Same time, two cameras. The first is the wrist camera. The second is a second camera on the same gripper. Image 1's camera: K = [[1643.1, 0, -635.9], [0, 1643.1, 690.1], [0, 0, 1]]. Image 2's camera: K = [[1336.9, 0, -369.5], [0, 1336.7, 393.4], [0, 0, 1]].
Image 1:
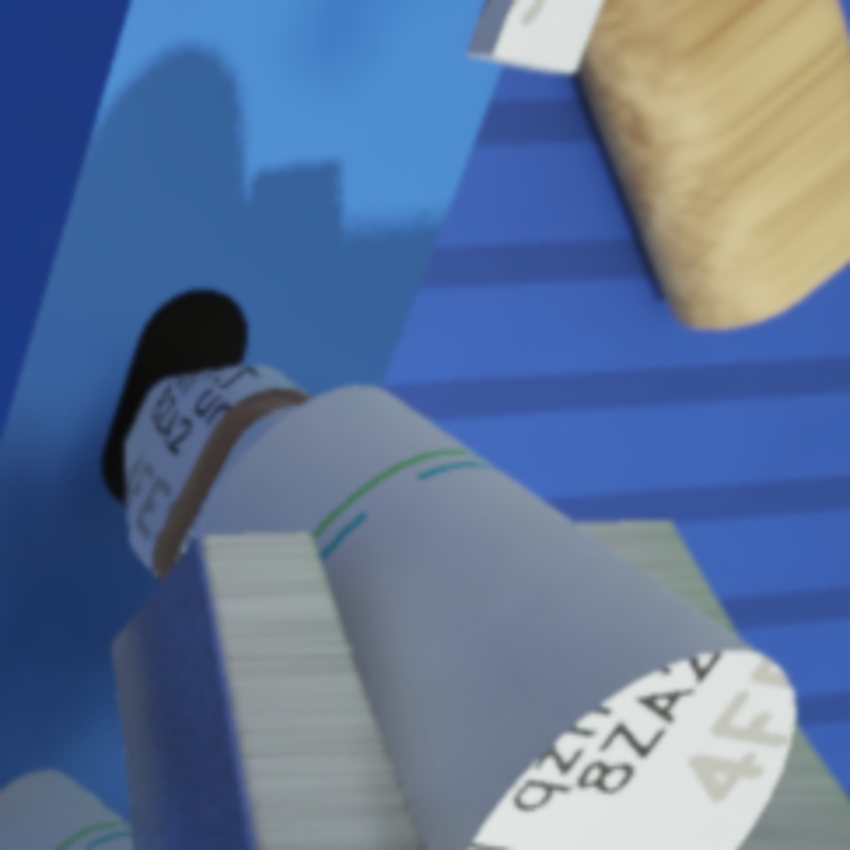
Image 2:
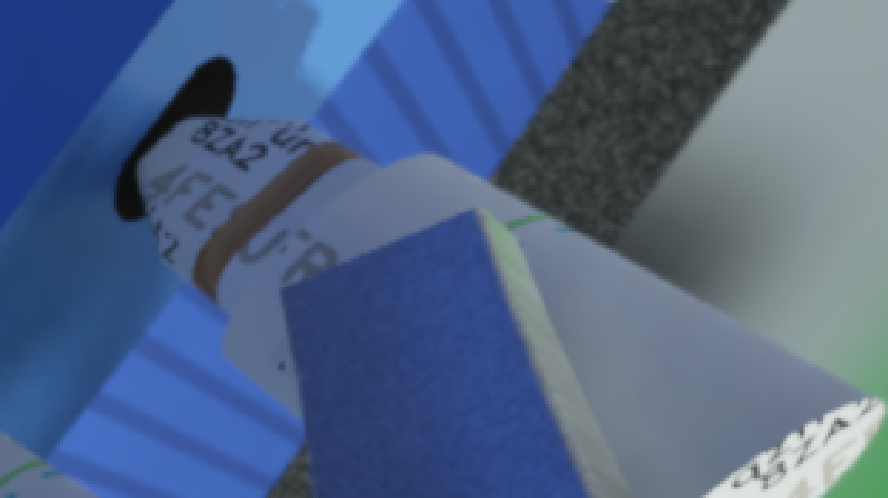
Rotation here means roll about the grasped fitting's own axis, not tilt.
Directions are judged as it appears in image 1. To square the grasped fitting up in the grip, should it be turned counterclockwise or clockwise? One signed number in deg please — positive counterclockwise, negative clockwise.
13
